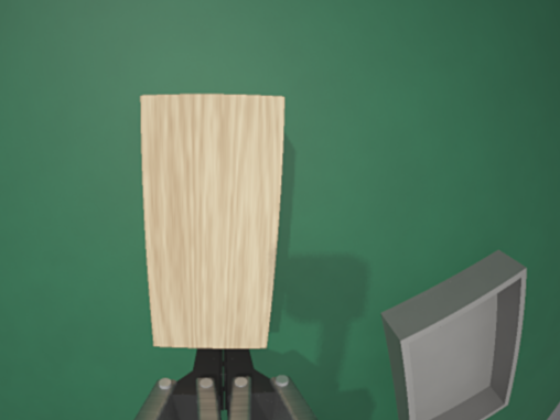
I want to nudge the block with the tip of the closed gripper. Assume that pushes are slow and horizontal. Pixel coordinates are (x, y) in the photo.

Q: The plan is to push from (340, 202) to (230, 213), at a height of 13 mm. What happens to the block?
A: It slides along with almost no turn.
